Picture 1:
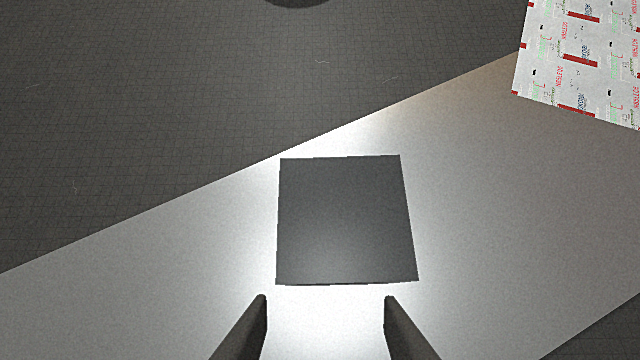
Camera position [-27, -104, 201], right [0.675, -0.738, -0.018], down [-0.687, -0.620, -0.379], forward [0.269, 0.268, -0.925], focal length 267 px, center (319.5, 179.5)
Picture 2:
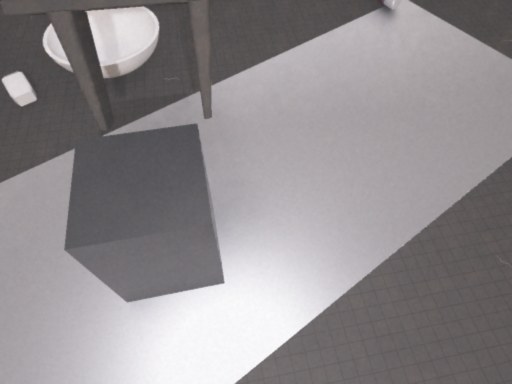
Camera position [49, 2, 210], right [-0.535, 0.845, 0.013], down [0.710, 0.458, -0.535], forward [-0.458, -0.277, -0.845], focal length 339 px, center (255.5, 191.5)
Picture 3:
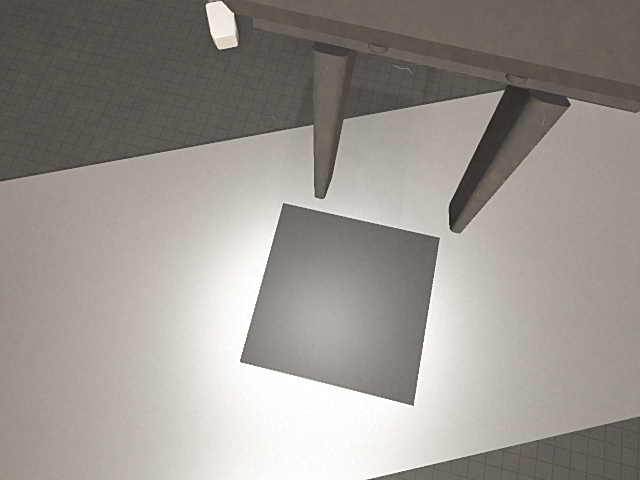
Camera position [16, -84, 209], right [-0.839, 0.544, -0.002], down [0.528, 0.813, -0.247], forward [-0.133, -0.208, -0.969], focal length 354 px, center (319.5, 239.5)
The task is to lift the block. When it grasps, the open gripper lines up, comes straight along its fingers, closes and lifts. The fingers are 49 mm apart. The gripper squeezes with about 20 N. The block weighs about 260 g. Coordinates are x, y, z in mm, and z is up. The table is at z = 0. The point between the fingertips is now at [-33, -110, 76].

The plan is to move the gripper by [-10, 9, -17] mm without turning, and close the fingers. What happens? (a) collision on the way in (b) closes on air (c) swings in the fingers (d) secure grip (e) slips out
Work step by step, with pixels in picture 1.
Open fingertips: [246, 311] and [348, 312]
Their height above the table: 59 mm
Way in: clear.
Between the pads: nothing. They close 5 mm to the side of it.
Answer: b
